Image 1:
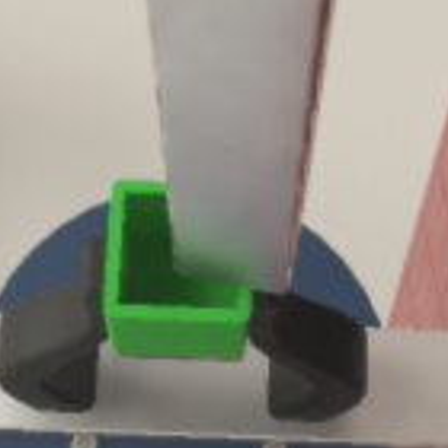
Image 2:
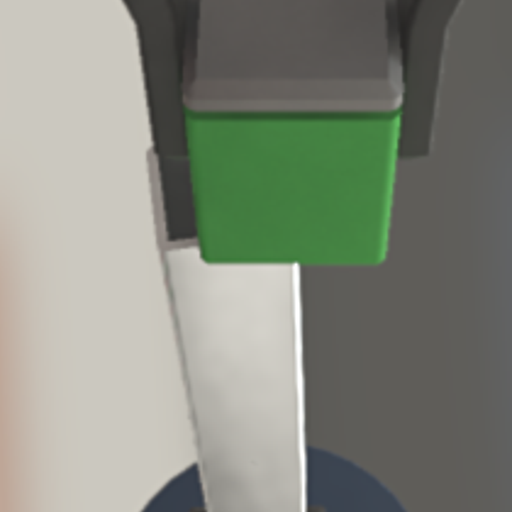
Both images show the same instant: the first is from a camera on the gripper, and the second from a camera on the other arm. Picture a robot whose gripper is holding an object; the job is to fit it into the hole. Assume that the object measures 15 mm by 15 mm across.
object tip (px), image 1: [241, 230]
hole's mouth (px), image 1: [180, 249]
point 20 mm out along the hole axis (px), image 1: [179, 201]
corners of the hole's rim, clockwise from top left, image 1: [124, 191], [241, 196], [237, 309], [116, 304]
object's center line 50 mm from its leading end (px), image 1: [246, 83]
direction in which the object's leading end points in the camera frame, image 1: [-0.01, 0.37, 0.93]
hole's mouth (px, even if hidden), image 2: [292, 193]
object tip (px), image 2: [219, 188]
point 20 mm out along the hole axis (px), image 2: [292, 300]
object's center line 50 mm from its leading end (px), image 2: [244, 415]
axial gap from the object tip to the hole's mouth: 2.0 mm
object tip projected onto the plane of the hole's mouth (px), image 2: [218, 176]
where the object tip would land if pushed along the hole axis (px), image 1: [240, 235]

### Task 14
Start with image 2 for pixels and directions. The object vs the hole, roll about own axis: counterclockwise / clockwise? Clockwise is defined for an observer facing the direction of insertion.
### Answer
clockwise

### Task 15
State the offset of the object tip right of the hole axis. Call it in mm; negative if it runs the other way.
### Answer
-7.8

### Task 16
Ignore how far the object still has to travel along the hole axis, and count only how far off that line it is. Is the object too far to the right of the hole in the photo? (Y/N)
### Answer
N

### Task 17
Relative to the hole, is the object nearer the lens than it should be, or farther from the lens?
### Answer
Farther

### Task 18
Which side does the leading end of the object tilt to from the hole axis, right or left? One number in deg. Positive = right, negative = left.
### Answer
-1.2

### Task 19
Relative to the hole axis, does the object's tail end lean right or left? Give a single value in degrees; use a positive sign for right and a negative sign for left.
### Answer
1.2
